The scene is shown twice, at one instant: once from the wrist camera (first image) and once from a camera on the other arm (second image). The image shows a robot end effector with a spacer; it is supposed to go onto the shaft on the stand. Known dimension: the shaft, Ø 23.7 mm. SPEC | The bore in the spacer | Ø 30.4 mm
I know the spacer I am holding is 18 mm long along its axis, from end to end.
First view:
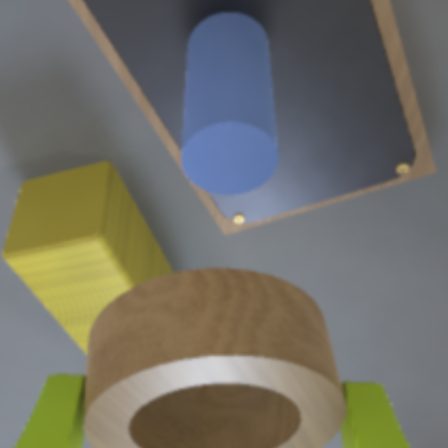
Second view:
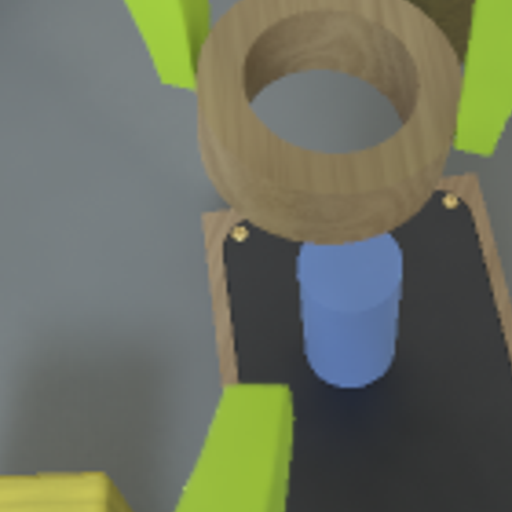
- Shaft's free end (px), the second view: (350, 264)
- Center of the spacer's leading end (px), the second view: (323, 135)
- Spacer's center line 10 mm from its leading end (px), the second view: (328, 104)
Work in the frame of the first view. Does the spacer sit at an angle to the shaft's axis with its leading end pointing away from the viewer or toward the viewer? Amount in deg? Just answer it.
Away, 2 deg
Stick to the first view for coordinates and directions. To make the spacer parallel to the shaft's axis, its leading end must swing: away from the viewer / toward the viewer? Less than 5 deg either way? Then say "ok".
ok
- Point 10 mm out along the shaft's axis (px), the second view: (350, 243)
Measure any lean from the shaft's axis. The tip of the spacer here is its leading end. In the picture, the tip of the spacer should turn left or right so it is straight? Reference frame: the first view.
right
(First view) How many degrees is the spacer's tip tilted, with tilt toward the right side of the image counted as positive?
-5°
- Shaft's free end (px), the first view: (229, 160)
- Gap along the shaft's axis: 52.0 mm
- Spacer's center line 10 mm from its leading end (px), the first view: (211, 389)
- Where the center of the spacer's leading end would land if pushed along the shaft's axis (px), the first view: (209, 162)
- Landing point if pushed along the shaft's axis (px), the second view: (328, 261)
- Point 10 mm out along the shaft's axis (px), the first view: (230, 189)
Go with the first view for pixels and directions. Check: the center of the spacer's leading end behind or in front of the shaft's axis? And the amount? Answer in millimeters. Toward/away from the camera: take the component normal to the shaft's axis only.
Behind, 0.5 mm
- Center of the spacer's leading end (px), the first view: (206, 343)
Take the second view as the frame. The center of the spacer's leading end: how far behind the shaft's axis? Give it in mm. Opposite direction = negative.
0.8
